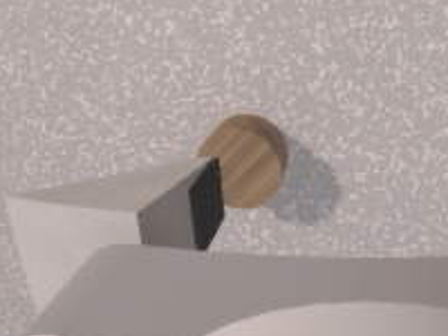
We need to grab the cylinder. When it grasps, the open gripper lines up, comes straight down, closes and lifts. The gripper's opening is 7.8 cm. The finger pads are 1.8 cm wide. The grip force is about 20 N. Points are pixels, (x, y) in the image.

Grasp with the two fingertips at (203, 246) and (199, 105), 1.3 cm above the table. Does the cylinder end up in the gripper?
No
